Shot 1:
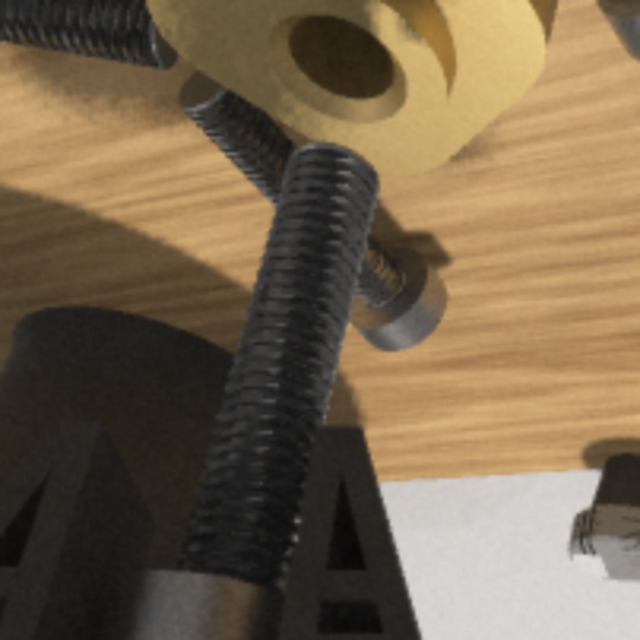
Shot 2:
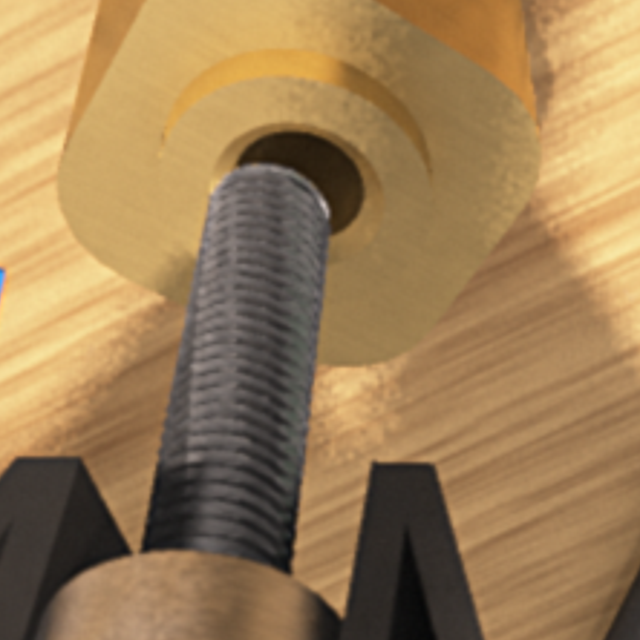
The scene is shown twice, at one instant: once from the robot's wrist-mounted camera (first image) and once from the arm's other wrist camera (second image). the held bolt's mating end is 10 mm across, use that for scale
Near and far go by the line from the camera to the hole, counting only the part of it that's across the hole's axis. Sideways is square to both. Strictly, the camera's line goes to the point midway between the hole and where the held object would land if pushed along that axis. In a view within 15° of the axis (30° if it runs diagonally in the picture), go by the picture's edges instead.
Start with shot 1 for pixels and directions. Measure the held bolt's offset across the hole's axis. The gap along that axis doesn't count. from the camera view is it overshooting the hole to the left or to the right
to the right
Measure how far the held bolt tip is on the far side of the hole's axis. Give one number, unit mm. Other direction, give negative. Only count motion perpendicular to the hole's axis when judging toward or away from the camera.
3.8
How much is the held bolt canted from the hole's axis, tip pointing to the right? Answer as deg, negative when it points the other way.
-2
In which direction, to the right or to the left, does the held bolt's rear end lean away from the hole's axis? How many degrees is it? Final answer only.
2 degrees right
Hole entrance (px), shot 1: (338, 71)
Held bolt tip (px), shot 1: (335, 171)
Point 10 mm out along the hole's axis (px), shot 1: (315, 142)
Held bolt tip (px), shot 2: (270, 212)
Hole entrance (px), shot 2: (299, 197)
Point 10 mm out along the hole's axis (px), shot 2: (295, 260)
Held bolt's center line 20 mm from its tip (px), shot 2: (248, 356)
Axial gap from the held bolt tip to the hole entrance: 9.6 mm
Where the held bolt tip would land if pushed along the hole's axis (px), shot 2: (275, 153)
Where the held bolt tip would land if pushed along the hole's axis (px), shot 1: (356, 104)
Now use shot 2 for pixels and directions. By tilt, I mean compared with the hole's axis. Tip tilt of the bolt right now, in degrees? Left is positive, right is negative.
-2°
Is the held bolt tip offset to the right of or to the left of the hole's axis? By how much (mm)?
2.3 mm left
